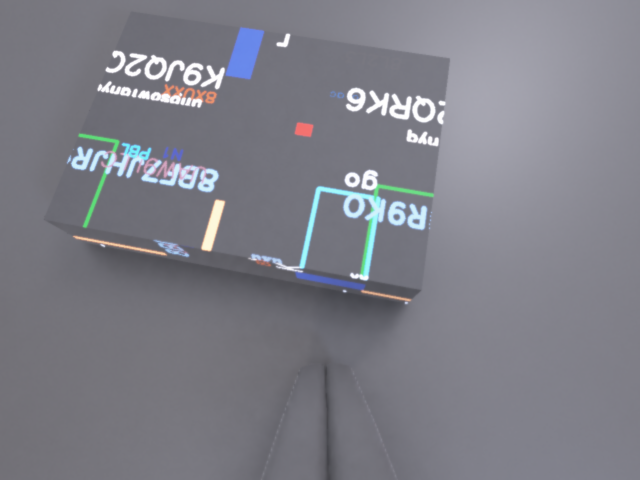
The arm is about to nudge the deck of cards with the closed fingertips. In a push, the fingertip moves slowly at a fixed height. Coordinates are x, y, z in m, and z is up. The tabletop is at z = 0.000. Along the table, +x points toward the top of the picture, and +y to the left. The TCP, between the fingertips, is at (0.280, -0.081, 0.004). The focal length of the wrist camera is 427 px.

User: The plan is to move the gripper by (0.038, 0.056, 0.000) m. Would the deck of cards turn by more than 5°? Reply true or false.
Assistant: true

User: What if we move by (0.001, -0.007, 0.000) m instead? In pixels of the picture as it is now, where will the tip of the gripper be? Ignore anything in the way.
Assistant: (354, 371)

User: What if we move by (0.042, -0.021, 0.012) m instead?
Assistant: (412, 191)
